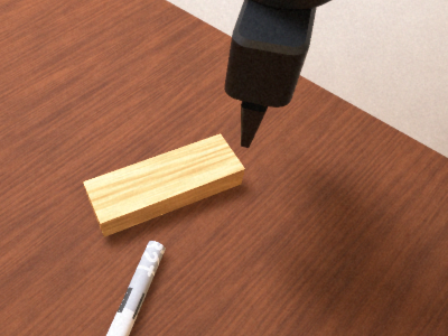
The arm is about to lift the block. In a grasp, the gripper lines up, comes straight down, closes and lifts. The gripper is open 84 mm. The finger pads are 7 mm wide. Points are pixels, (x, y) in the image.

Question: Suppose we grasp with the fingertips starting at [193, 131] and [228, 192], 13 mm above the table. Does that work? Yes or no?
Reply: Yes
